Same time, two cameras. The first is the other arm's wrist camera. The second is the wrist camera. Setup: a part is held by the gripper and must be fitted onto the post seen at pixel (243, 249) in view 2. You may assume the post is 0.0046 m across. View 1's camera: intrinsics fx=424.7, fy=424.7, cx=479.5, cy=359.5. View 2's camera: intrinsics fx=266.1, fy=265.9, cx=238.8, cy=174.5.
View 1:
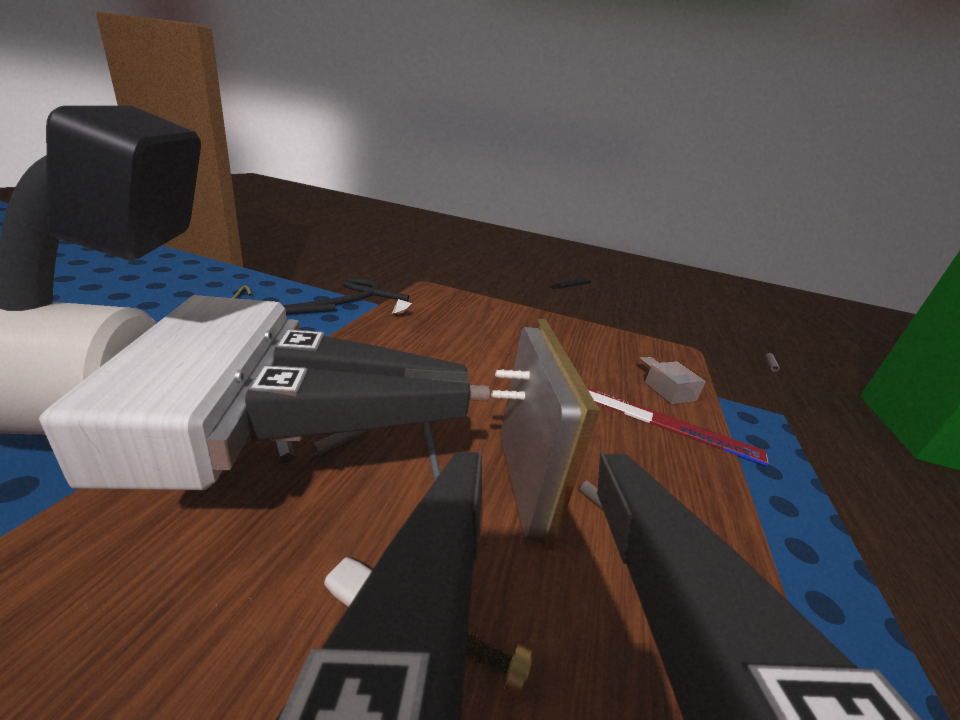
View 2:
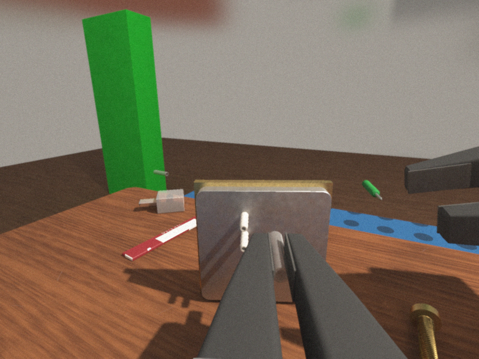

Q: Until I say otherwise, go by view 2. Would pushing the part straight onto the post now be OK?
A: Not yet. Move the part 16.8 mm left and 10.1 mm farther from the camera. Then guide it straight on.
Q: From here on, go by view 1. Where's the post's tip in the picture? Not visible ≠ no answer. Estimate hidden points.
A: [492, 394]
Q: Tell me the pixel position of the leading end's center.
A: [488, 393]
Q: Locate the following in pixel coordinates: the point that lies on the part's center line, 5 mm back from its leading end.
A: [477, 393]
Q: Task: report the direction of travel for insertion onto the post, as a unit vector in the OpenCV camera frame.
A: [0.98, 0.07, 0.17]
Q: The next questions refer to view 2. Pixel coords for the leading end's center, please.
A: [274, 237]
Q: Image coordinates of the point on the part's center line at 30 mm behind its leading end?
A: [280, 274]
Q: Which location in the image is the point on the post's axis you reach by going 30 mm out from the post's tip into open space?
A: [241, 286]
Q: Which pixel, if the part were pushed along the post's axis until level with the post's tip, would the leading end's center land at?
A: [274, 231]
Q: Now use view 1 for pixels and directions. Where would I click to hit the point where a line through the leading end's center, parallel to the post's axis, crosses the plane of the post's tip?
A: [500, 394]
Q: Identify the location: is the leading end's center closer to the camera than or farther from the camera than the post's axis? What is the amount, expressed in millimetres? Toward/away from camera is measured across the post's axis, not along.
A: Closer, 19.6 mm
